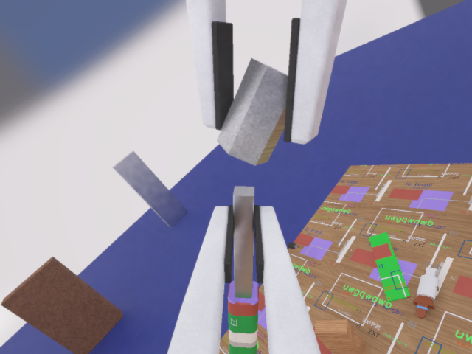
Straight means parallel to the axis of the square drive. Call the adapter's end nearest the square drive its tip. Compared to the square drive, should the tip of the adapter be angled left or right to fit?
Right.
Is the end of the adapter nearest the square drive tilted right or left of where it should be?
left
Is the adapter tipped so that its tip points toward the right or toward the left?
Its tip points toward the left.
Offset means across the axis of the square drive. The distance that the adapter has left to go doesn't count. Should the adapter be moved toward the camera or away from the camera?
away from the camera
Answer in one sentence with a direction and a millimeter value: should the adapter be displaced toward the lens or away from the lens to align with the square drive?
It should be displaced 4 mm away from the lens.
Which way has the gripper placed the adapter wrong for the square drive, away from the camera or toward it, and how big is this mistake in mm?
Toward the camera, 4 mm.
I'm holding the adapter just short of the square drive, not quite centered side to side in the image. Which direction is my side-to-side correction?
Rightward.
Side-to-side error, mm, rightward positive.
-1 mm
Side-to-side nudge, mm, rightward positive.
1 mm
